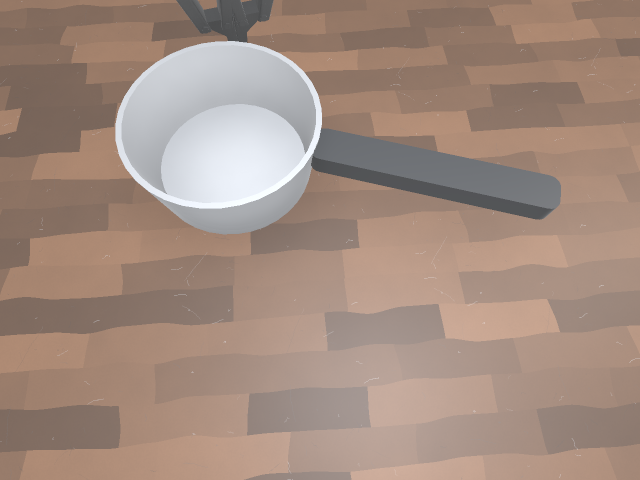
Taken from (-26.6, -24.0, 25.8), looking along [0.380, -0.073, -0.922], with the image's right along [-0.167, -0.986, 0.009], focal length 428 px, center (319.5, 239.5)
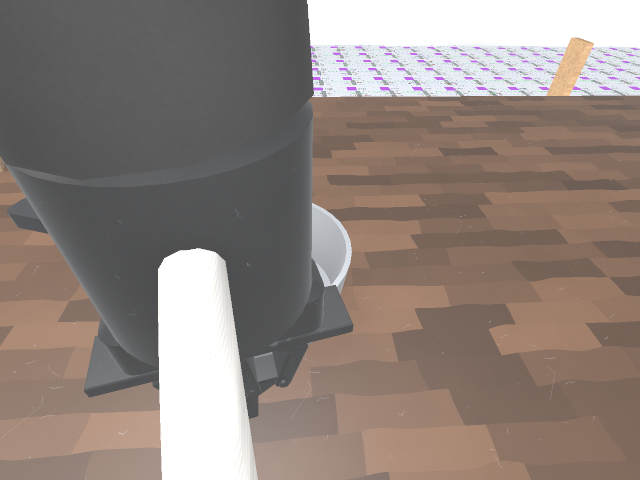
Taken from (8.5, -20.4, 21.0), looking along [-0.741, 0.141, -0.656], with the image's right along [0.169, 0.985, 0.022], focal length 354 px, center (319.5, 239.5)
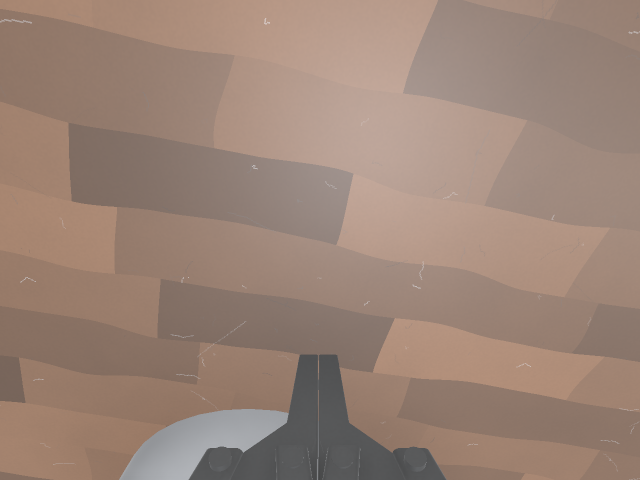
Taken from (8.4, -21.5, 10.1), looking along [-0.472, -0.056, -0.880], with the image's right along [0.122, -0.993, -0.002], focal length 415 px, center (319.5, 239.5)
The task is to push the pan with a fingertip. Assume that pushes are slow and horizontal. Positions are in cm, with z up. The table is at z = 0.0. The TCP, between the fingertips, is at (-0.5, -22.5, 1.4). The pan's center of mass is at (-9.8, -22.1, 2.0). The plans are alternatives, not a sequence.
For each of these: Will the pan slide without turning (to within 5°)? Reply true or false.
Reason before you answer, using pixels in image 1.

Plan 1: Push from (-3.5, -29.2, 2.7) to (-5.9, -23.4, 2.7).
Center of mass: (246, 151)
Path: (335, 58) to (257, 95)
Looking along the push, its line passes 3.2 cm right of the center of mass.
Pushing on the right turns it counterclockwise.
Answer: false

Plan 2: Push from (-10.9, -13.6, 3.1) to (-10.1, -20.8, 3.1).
Center of mass: (246, 151)
Path: (106, 175) to (223, 148)
Looking along the push, its line passes 0.2 cm right of the center of mass.
That leaves almost no lever to turn it.
Answer: true
